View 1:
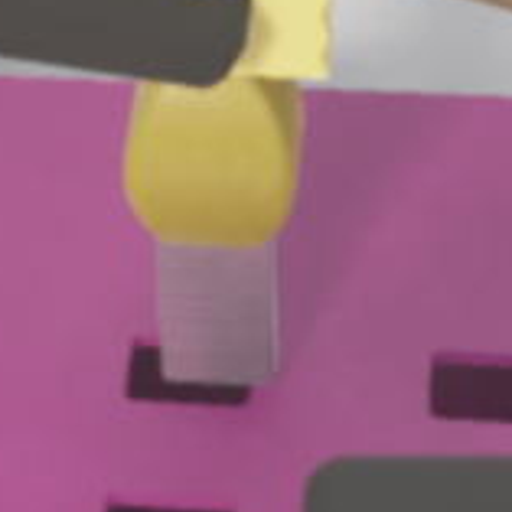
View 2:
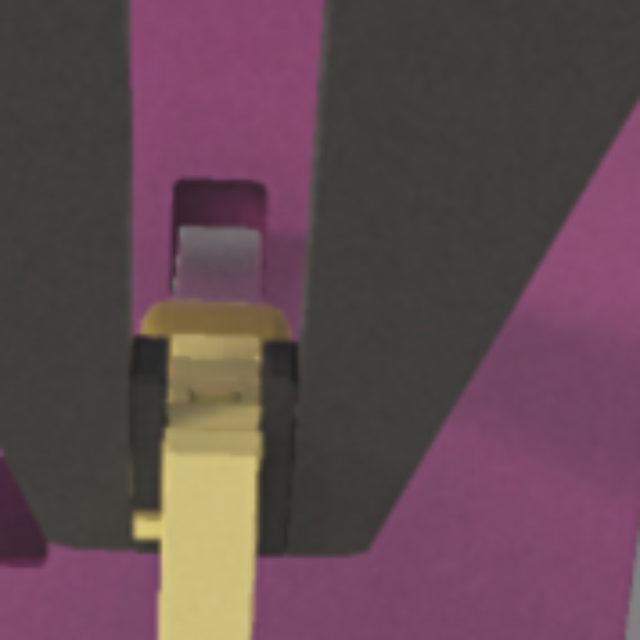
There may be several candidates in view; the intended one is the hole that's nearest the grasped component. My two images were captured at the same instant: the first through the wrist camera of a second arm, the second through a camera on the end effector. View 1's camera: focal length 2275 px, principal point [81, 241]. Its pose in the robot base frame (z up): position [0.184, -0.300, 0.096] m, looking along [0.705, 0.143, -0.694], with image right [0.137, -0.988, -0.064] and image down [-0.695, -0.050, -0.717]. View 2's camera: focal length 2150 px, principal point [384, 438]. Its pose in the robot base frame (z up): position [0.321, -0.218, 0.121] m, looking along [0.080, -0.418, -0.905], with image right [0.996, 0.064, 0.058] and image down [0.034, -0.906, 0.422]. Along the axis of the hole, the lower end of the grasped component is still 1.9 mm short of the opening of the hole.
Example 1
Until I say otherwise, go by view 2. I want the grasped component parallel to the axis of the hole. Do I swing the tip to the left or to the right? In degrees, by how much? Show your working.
Tip at [218, 280]
50 mm back along its center line: [208, 553]
If it were straight, that would be at [208, 553]
The difference has a component of 0.0 px to the right
At about 15.41 px/mm, that's 0.0 / 15.41 = 0.0 mm
Its rear end leans asin(0.0 / 50) = 0° that way
=> 0 degrees

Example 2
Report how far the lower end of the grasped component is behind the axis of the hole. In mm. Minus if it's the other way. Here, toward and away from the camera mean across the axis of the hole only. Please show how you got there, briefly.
View 2: tip at [218, 280], hole at [218, 241]
View 1: tip at [220, 356], hole at [189, 369]
Let g be the gap along the axis, d the offset away from view 2's camera, and s the offset to the right in view 2
s ≈ 0.1 mm
In view 2 it looks 3.3 mm out along the axis: 0.34 g + 0.94 d = 3.3
In view 1 it looks 1.1 mm out along the axis: 0.68 g - 0.1 d + 0.73 s = 1.1
Solving: g = 1.9 mm, d = 2.8 mm
=> 2.8

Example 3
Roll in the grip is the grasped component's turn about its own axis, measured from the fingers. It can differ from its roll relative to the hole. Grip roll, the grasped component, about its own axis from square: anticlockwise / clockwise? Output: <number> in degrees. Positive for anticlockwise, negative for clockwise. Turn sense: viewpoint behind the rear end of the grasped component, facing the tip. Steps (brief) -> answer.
Across its tip, its midline runs from [180, 278] to [255, 281]
Square in the fingers, that would run from [180, 278] to [255, 281]
So it's rolled about 0°
=> 0

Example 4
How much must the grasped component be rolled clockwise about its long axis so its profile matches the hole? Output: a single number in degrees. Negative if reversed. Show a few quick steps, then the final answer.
Across its tip, its midline runs from [180, 278] to [255, 281]
Matched to the hole, that would run from [180, 278] to [255, 281]
So it's rolled about 0°
=> 0
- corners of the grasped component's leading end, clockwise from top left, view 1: [172, 326], [276, 332], [270, 386], [164, 380]
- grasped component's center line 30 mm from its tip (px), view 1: [212, 100]
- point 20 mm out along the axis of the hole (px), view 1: [182, 207]
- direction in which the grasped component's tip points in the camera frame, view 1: [0.06, 0.72, 0.69]
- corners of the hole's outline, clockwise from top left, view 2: [172, 177], [269, 181], [263, 304], [169, 300]
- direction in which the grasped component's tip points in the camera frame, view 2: [-0.06, -0.42, 0.90]
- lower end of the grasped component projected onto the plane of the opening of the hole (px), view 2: [218, 272]
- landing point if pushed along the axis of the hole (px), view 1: [221, 371]
